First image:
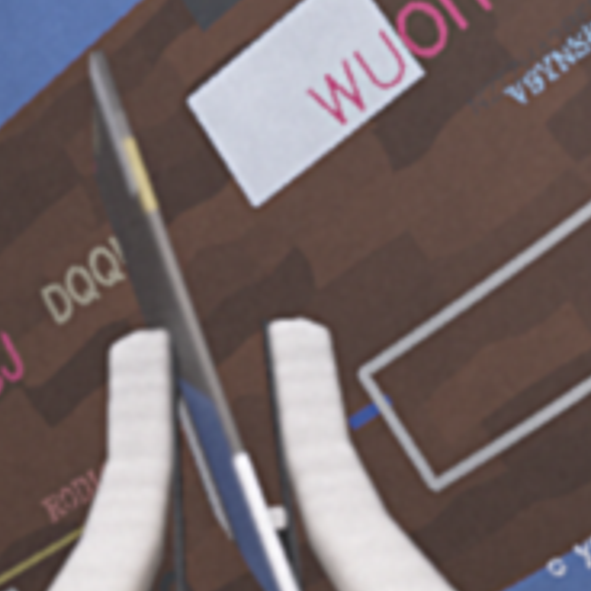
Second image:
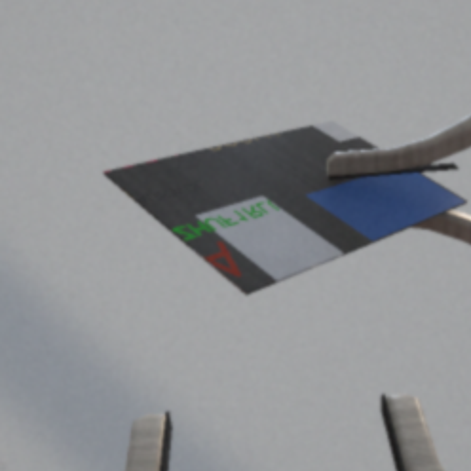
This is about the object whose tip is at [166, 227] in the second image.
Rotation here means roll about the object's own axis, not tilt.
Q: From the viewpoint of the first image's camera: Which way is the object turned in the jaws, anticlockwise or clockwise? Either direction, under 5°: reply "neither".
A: anticlockwise
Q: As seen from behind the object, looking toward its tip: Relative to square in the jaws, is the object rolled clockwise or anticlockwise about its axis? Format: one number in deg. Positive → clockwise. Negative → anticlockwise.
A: -15.0
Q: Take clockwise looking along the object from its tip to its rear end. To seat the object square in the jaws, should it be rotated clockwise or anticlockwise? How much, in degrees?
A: 15.0° anticlockwise
